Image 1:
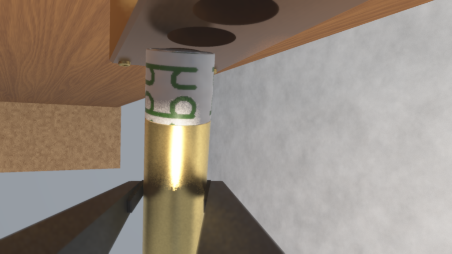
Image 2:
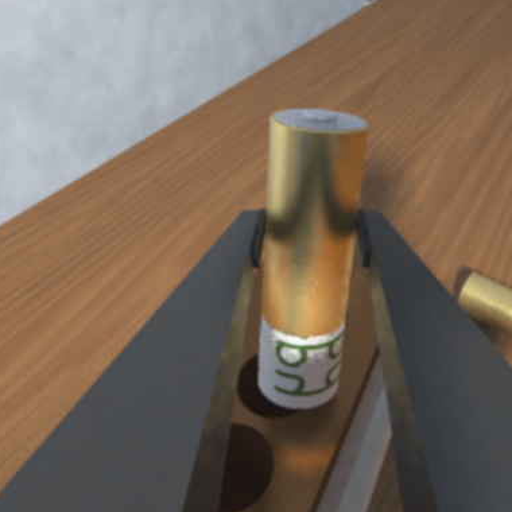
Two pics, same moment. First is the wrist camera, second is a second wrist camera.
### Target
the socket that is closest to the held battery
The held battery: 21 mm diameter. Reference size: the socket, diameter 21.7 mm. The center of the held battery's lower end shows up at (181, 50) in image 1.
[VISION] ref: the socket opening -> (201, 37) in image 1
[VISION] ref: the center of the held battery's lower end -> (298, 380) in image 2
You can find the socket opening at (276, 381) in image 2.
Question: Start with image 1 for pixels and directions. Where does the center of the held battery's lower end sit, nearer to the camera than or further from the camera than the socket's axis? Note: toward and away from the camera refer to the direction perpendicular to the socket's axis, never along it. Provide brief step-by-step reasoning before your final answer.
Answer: Image 1: tip at (181, 50), socket at (201, 37)
Image 2: tip at (298, 380), socket at (276, 381)
Let g be the gap along the axis, d the offset away from image 1's camera, and s the offset to the right in image 1
s ≈ -6.4 mm
In image 1 it looks 3.9 mm out along the axis: 0.96 g + 0.28 d + 0.01 s = 3.9
In image 2 it looks -0.3 mm out along the axis: 0.55 g + 0.82 d + 0.18 s = -0.3
Solving: g = 4.8 mm, d = -2.2 mm
Answer: Nearer
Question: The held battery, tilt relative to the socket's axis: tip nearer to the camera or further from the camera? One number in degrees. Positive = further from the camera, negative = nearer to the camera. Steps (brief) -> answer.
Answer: If it were straight, the held battery would be seen about 75° from end-on
It's seen about 92° from end-on
Its back end leans 92 - 75 = 17° further from the camera, so its tip points nearer to the camera
Answer: -17
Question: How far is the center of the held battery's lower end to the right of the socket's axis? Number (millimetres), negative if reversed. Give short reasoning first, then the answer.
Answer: Tip at (181, 50), socket at (201, 37)
Gap along the axis ≈ 4.7 mm
Pushed straight in, it lands at (181, 35)
Its miss has a component of 20.7 px to the left
Scale that way ≈ 3.22 px/mm
Offset = 20.7 / 3.22 = 6.4 mm
Answer: -6.4
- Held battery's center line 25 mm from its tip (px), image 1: (177, 128)
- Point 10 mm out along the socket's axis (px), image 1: (201, 69)
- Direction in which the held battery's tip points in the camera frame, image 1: [0.07, -0.97, -0.24]
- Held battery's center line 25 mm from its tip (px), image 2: (305, 299)
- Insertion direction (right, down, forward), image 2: [-0.02, 0.79, 0.62]
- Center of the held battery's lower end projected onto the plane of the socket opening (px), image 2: (298, 390)
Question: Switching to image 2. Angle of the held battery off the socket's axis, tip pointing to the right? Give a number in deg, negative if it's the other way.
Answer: -5
